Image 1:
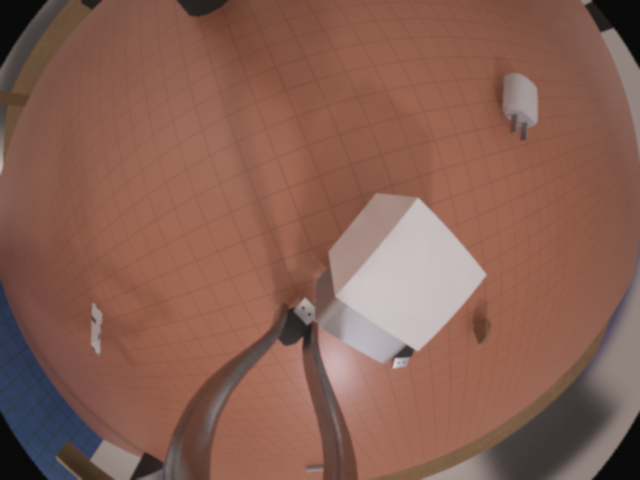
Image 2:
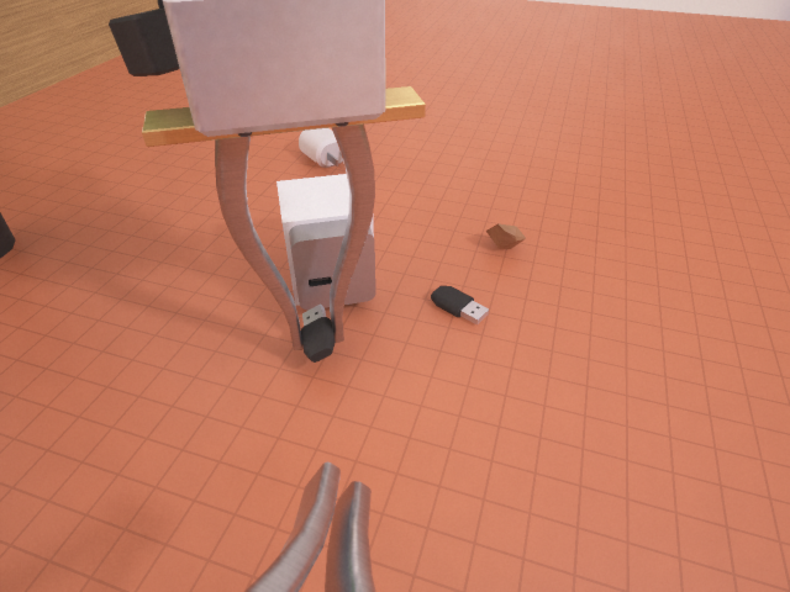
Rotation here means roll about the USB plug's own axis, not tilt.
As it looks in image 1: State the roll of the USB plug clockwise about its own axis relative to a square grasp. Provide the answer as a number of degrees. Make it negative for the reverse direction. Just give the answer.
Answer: 26
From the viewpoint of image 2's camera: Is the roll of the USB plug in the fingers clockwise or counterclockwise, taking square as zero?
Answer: Counterclockwise
